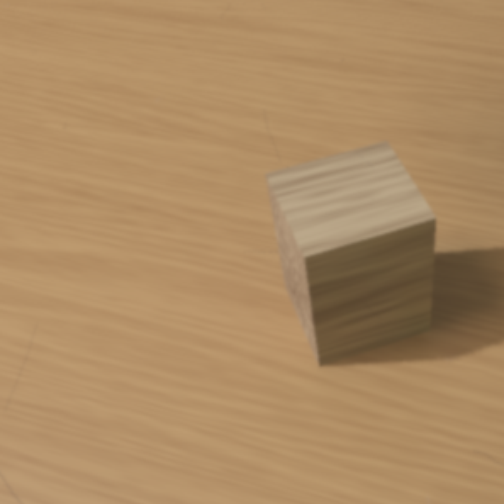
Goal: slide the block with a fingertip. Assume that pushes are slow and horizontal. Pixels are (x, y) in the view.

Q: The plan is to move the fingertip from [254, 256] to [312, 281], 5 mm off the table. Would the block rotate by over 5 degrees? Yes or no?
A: Yes
